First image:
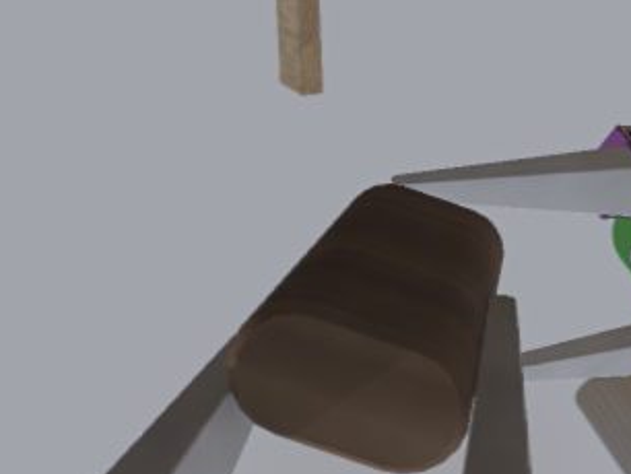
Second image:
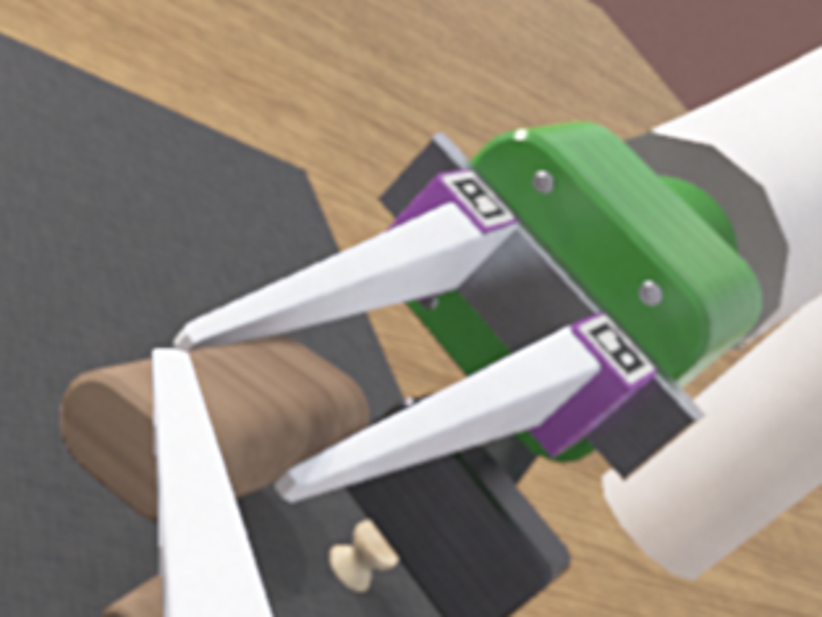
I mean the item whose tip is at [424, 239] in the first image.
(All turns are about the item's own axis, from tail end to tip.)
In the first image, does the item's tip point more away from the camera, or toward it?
away
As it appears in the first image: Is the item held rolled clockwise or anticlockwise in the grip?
clockwise
